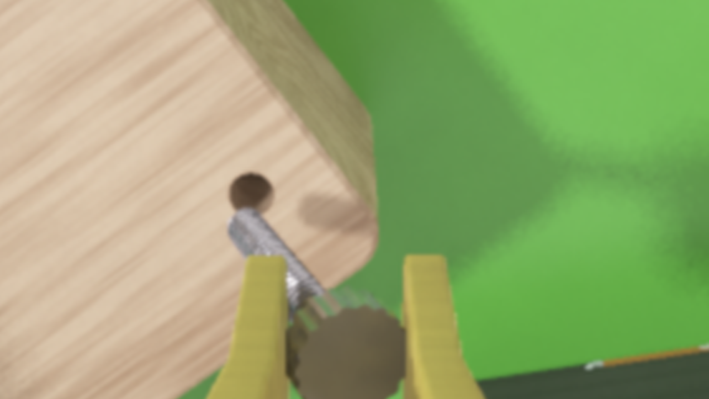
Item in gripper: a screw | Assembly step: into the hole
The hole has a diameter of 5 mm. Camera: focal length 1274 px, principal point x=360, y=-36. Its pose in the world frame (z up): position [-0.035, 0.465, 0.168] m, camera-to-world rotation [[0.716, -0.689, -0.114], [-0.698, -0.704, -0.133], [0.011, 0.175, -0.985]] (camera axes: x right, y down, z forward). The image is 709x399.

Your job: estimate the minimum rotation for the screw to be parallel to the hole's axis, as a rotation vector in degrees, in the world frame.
[-14, -15, 0]
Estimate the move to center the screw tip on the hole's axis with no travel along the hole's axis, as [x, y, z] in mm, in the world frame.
[0.1, 0.1, 0.0]
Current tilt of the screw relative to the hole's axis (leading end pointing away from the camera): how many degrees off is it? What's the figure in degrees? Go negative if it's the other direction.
5
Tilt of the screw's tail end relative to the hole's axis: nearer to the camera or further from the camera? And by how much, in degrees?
5° nearer
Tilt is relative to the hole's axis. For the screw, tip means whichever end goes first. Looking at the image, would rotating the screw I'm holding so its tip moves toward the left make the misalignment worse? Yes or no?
Yes
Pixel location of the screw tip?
x=245, y=226
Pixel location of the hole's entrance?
x=251, y=194
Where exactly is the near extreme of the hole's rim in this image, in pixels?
x=256, y=172
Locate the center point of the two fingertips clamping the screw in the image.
x=345, y=339
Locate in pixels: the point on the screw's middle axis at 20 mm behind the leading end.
x=309, y=307
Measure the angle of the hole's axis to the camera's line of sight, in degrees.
21
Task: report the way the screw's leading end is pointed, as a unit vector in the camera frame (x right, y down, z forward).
[-0.36, -0.16, 0.92]
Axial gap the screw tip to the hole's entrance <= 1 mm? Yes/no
No
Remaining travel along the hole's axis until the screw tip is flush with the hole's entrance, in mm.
8.7 mm
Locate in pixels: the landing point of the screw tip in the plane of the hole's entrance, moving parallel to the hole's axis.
x=251, y=195
